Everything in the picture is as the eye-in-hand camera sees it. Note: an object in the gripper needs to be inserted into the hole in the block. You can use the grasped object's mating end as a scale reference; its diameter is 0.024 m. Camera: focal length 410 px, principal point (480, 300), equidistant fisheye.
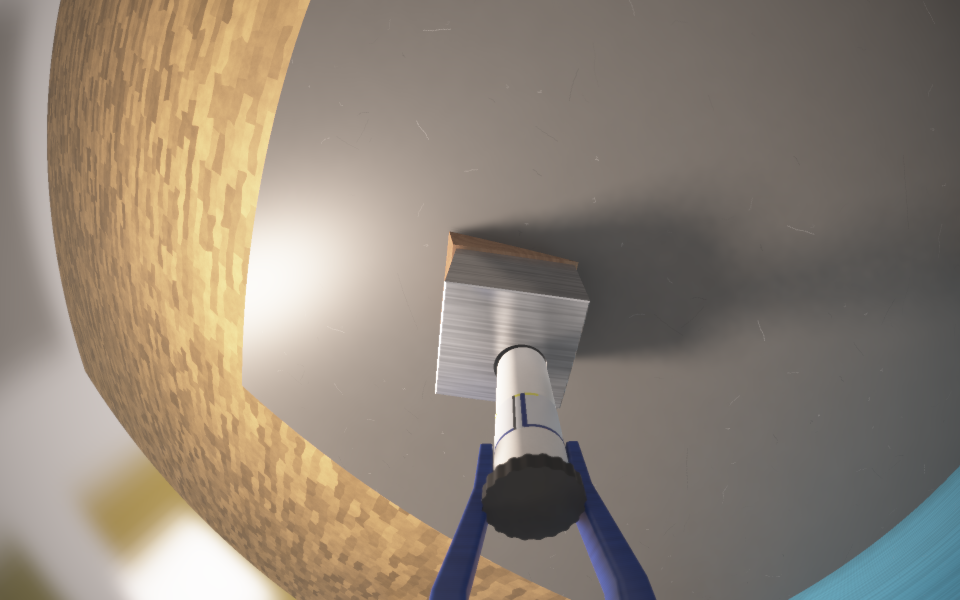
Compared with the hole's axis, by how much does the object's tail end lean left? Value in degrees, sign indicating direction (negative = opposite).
-1
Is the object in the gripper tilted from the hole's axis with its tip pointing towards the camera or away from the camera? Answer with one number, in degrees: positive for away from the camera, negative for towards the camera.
+11
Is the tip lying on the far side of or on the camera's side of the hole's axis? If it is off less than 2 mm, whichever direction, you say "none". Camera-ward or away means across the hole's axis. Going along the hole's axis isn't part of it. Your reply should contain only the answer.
none
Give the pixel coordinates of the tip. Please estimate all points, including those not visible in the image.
(521, 369)
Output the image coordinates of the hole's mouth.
(520, 367)
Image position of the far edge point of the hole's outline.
(521, 388)
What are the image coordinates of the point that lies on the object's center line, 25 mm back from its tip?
(524, 393)
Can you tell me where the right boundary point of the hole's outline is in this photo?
(547, 365)
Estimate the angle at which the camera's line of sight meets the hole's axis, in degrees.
35
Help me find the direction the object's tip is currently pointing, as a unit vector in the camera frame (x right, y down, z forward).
[0.05, -0.25, 0.97]
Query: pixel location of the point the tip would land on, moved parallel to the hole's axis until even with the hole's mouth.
(521, 366)
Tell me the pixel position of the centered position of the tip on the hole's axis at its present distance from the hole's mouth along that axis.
(520, 369)
